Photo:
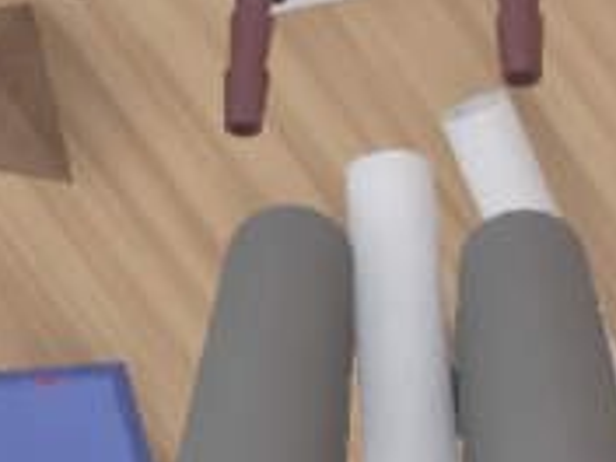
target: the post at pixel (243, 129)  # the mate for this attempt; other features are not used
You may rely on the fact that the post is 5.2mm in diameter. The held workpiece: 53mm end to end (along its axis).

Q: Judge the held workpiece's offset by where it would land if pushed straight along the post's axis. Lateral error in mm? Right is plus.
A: 16 mm
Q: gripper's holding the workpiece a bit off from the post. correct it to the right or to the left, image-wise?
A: to the left
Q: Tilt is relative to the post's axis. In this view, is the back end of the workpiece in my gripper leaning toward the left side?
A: No
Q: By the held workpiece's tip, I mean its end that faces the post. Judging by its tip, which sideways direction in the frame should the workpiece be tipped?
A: Right
